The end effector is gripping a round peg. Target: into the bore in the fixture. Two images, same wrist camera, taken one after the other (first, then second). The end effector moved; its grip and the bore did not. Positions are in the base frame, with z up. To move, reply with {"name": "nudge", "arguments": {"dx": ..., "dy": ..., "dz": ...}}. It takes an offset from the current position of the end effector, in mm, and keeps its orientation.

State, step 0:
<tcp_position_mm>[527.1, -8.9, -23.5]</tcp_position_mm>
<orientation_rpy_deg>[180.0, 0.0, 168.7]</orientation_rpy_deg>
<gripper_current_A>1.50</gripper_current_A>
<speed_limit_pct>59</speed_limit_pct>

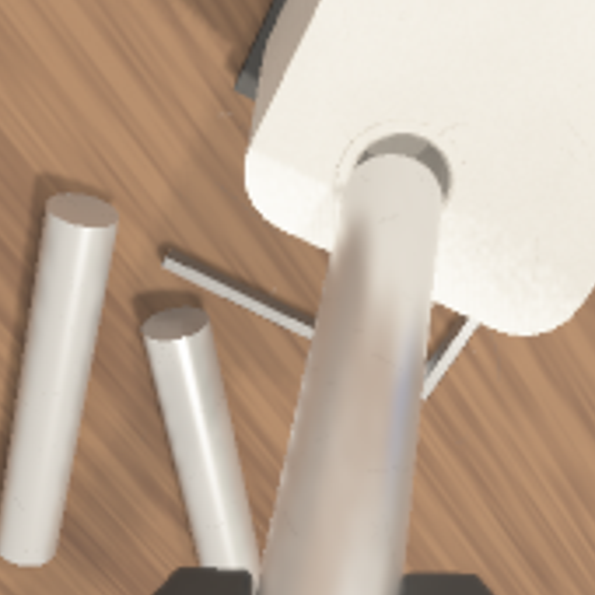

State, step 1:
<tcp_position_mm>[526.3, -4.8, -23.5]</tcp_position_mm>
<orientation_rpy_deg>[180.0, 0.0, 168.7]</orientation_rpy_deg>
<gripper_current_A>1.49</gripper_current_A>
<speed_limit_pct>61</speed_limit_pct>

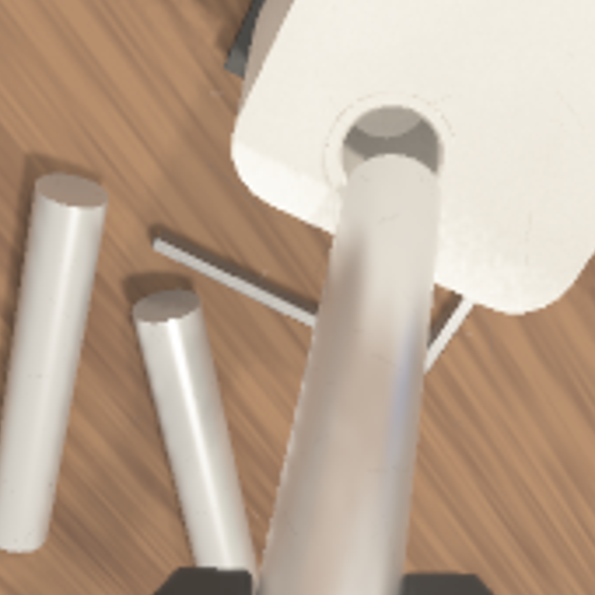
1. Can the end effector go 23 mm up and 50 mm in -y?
{"name": "nudge", "arguments": {"dx": 0.0, "dy": -50.0, "dz": 23.0}}
